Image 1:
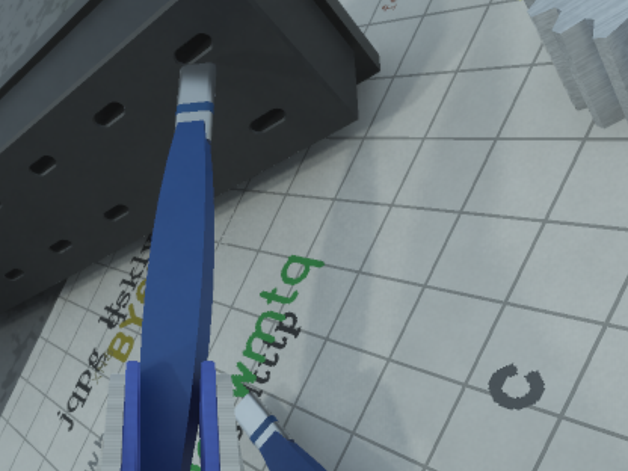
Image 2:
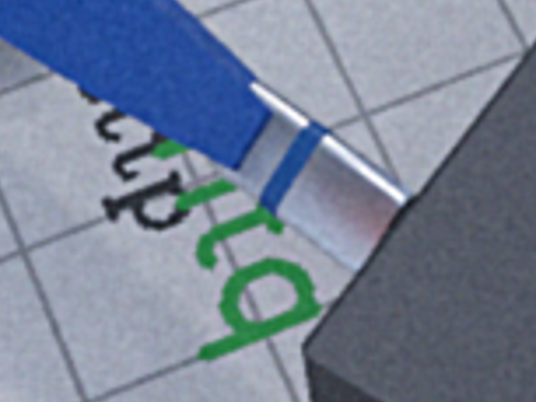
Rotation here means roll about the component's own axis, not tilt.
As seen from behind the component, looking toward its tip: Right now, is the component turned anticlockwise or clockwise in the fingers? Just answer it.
anticlockwise
